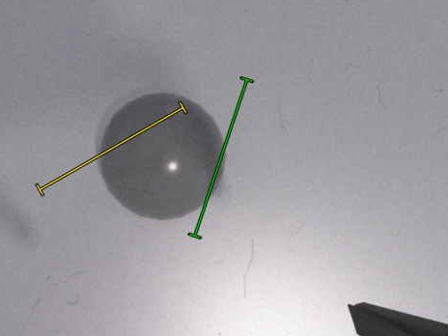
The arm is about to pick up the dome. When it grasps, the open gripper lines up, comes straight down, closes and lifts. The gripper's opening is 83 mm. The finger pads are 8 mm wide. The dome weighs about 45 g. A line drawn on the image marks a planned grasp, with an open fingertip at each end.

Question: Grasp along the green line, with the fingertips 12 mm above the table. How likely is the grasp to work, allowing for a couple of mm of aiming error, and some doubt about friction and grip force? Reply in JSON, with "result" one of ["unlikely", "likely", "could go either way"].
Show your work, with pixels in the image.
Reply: Open fingertips: [194, 235] and [246, 79]
Way in: clear.
The fingers overlap it by 11 mm from their tips.
They only catch its edge, so the first finger pushes it aside.
Answer: {"result": "unlikely"}
